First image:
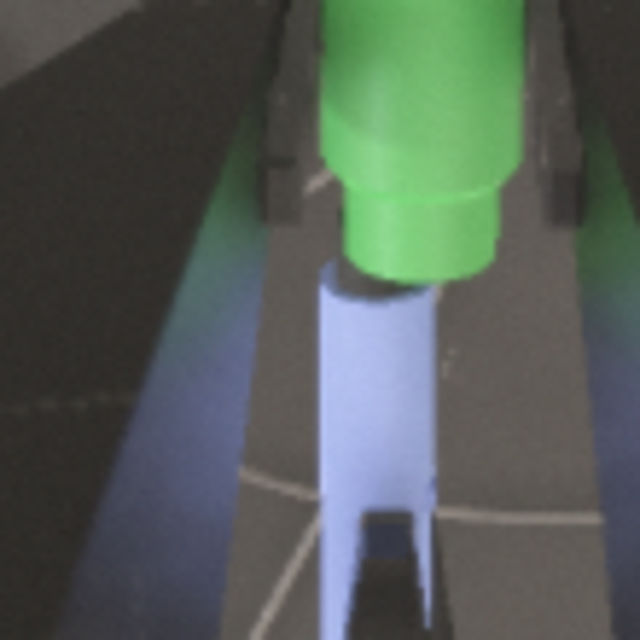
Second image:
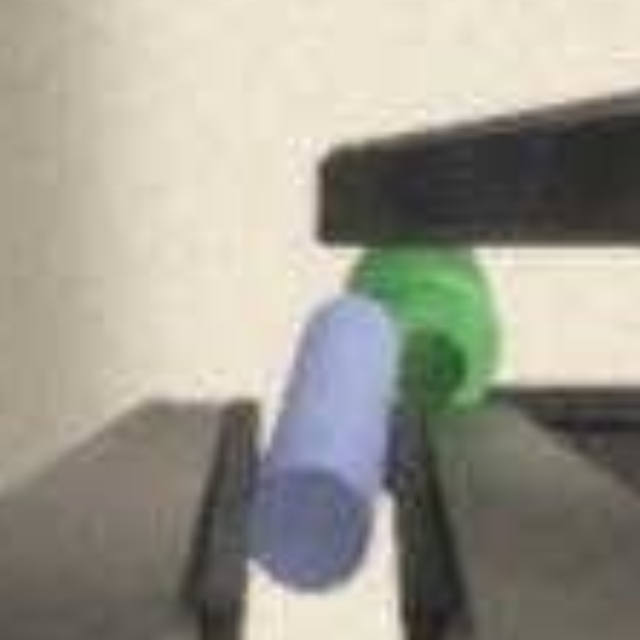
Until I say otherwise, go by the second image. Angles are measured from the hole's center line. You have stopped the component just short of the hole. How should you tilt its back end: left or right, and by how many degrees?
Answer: Right, 4°
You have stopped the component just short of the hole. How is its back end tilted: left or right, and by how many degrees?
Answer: Left, 4°
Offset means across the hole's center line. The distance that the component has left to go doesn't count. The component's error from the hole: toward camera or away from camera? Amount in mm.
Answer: Toward camera, 3.8 mm.
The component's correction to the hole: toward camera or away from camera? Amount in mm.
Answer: Away from camera, 3.8 mm.
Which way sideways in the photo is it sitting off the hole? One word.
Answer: left
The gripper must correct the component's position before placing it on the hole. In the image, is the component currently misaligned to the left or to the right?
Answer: To the left
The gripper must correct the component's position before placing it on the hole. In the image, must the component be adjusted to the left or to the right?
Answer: To the right
